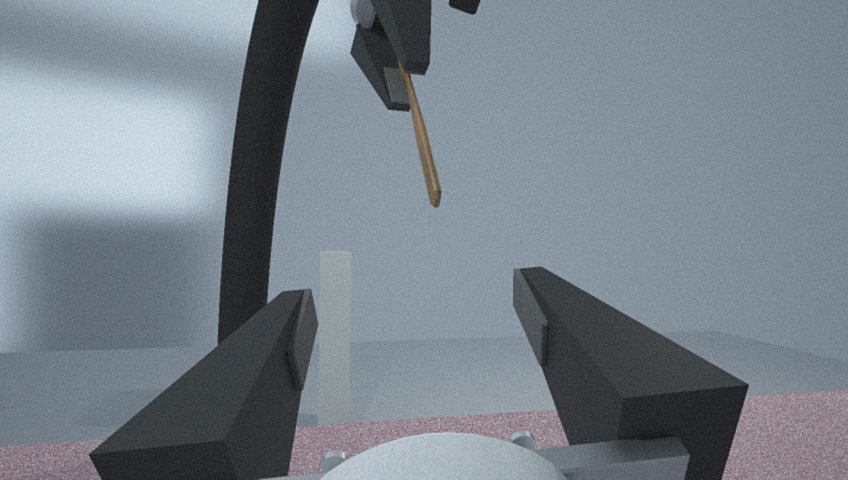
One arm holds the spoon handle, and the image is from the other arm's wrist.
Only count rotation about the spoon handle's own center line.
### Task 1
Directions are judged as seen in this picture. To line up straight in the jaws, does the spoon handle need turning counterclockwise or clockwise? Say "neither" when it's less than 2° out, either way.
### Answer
Clockwise
